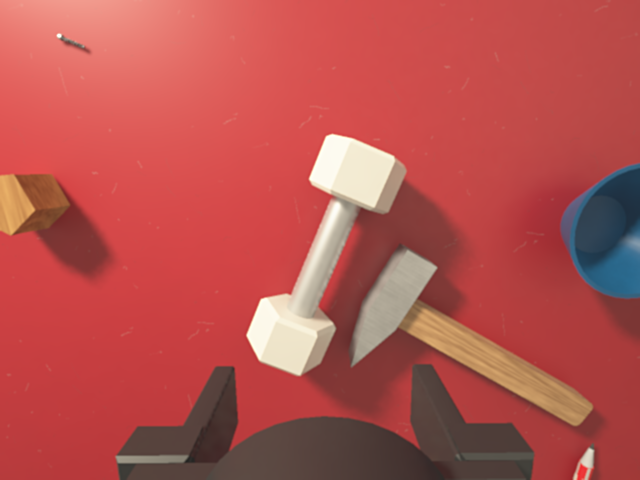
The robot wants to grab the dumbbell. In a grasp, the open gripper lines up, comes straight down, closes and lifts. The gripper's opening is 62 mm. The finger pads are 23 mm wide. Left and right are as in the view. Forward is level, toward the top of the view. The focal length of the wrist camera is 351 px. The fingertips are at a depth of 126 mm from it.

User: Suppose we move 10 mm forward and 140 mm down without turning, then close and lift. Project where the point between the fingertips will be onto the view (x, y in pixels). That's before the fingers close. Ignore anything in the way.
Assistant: (322, 265)

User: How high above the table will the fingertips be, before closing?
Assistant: 50 mm

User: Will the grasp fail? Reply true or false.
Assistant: true
